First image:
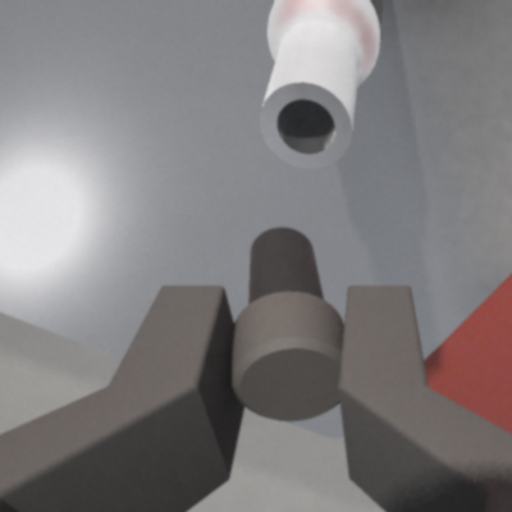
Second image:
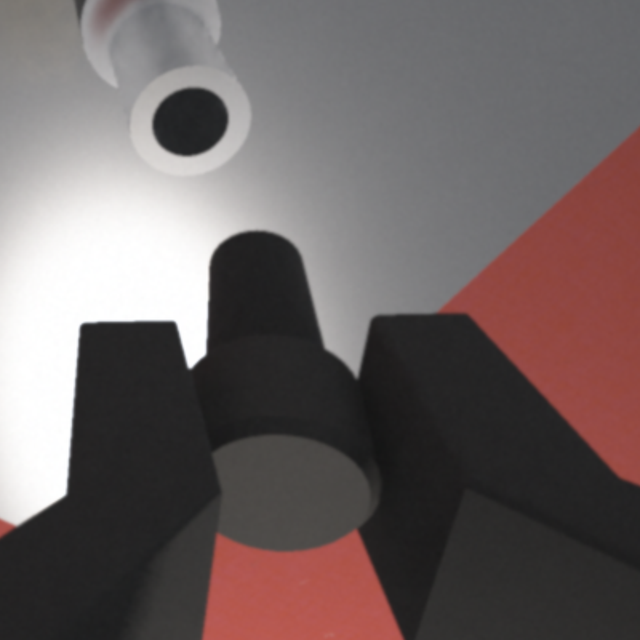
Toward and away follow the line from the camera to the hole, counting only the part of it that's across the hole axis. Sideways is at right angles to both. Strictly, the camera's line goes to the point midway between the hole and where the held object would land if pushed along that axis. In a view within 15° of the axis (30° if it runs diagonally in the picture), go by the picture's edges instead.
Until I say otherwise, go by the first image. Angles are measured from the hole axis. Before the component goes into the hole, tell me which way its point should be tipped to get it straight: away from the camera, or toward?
Toward

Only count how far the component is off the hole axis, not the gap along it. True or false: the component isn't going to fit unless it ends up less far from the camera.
True

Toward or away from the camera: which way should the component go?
Toward the camera

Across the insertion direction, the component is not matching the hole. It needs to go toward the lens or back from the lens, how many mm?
Toward the lens, 0.9 mm.

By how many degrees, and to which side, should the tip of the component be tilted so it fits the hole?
9.2° to the right
